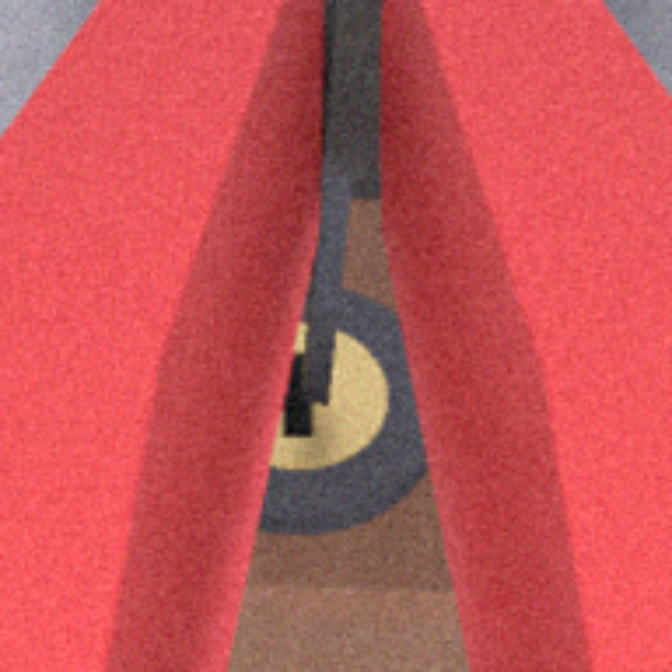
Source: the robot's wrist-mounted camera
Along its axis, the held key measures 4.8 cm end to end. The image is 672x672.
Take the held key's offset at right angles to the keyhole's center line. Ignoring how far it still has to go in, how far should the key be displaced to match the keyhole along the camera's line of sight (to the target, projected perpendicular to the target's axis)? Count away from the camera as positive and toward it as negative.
+1.0 mm
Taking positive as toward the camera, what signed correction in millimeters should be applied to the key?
-1.0 mm
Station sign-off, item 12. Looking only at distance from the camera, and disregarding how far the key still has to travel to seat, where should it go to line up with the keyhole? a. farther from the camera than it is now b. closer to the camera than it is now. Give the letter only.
a
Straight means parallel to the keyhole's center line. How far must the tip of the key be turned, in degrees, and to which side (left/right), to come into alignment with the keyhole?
2 degrees, right
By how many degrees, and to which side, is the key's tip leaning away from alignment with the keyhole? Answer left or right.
2 degrees, left
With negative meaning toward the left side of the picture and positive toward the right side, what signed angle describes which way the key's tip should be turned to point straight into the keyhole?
+2°
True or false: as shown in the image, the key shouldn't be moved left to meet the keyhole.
False
